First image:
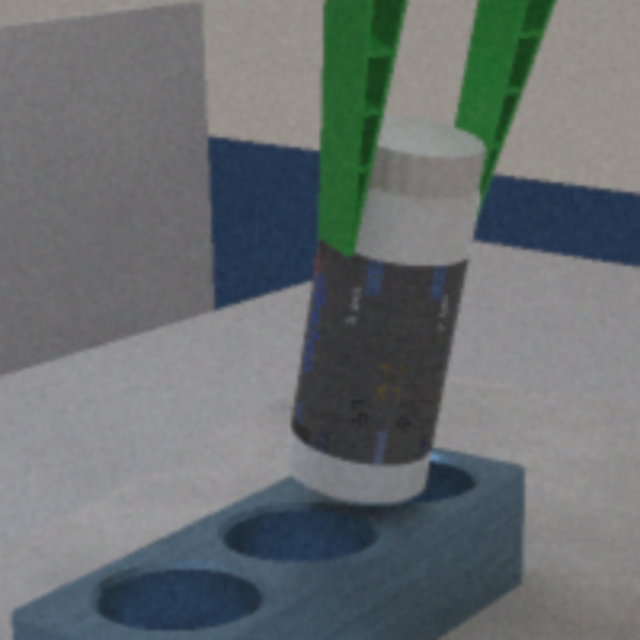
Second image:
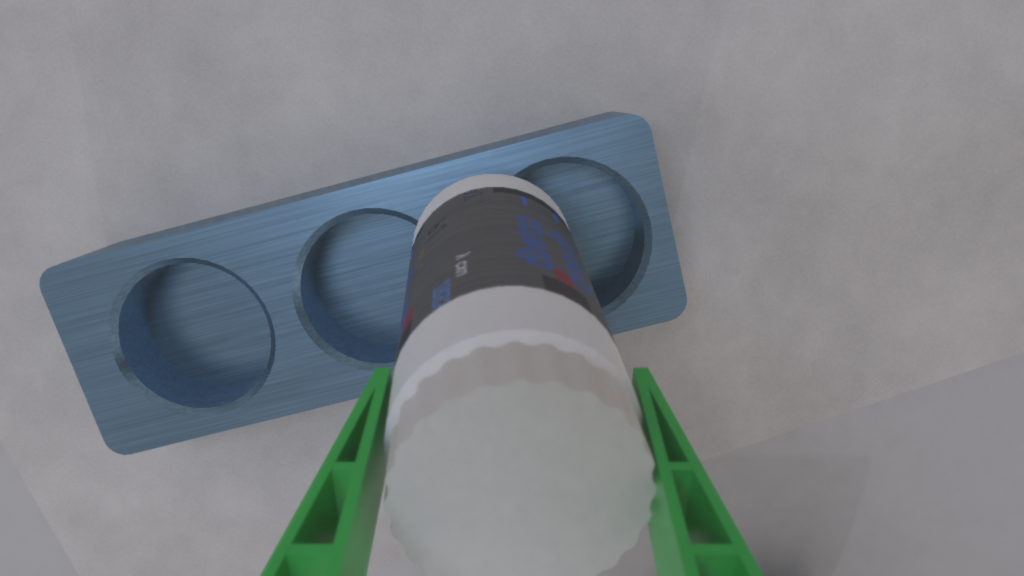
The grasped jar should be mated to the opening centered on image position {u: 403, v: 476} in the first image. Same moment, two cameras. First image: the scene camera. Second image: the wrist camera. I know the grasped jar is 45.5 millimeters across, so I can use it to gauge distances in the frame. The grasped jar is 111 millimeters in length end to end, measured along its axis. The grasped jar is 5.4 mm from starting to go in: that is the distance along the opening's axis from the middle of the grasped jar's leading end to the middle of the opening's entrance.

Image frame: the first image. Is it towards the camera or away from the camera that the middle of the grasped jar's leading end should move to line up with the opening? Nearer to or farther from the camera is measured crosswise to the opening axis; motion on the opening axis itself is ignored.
Away
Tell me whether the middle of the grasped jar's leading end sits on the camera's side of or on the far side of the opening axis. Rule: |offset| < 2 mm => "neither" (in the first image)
Camera's side
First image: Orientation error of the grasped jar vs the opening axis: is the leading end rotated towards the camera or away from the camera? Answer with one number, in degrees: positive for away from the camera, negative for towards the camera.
+5
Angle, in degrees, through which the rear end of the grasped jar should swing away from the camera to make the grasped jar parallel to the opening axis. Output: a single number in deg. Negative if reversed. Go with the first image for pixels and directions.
+5
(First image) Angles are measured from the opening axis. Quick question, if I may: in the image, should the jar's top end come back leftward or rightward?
It should come back 9° leftward.
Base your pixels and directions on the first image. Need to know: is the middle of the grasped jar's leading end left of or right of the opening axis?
Left
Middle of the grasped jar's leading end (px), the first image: (354, 476)
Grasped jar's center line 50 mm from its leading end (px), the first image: (379, 330)
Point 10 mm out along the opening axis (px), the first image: (403, 447)
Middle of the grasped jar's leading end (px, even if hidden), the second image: (491, 248)
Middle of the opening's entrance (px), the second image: (566, 243)
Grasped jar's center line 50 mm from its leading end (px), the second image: (501, 325)
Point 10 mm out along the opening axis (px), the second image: (568, 249)
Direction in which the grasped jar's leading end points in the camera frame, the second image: [-0.07, -0.40, 0.91]
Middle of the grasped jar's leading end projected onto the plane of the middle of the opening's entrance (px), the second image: (492, 244)
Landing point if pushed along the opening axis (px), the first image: (354, 492)
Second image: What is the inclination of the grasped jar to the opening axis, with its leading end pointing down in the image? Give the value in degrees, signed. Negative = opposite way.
-10
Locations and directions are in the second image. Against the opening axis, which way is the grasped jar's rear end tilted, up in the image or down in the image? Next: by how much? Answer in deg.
Down, 10 degrees
